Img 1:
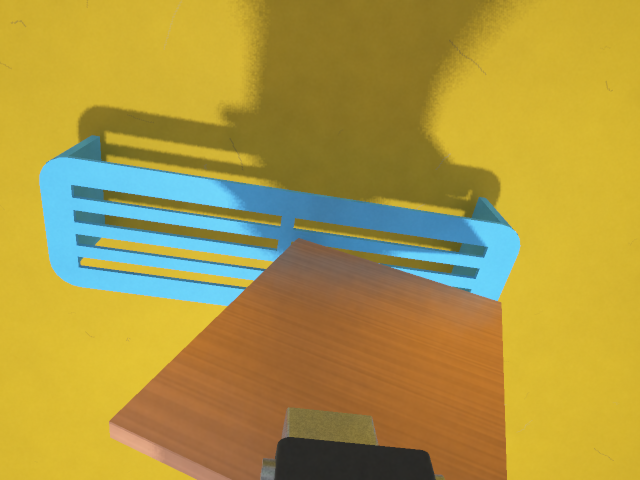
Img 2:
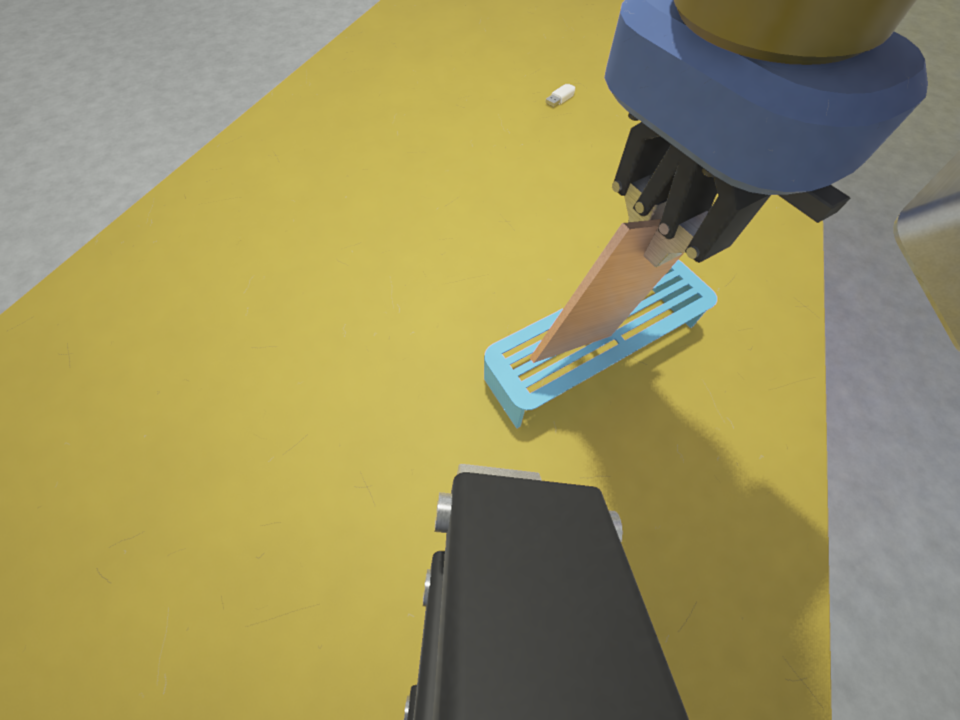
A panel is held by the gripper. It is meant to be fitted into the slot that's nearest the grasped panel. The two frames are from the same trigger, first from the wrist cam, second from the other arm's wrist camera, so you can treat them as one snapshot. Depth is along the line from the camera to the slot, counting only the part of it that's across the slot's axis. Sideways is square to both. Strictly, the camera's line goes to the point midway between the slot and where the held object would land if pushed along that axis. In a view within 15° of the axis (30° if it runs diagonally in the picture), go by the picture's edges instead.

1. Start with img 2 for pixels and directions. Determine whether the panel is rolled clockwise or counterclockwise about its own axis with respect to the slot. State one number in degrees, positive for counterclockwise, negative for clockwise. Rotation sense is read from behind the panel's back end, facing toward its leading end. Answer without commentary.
0
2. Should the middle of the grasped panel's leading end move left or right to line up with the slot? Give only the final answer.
Left
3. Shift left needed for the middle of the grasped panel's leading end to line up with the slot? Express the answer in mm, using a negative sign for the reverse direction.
2.8
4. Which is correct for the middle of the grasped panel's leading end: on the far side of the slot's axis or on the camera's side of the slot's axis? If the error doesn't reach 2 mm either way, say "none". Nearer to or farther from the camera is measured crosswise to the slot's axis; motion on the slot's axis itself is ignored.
none
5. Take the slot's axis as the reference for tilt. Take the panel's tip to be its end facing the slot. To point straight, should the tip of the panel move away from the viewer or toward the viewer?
away
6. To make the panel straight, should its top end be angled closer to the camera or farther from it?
It should be angled closer to the camera.
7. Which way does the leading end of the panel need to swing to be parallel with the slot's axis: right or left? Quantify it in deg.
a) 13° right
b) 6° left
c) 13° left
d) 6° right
a
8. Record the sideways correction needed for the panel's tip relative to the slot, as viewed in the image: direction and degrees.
Right, 13°
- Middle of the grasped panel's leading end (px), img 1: (392, 273)
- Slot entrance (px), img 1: (385, 260)
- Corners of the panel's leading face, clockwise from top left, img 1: (298, 237), (501, 302), (497, 312), (296, 247)
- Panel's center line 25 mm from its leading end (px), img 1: (375, 311)
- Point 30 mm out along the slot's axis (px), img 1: (400, 311)
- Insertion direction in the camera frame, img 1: [-0.01, -0.47, 0.88]
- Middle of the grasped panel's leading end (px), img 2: (573, 346)
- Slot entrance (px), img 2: (565, 353)
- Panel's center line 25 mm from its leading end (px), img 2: (595, 318)
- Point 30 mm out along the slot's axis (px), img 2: (575, 327)
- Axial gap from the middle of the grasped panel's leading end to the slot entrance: 13.4 mm
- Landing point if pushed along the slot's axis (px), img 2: (568, 357)
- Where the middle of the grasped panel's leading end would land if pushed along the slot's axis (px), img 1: (387, 253)
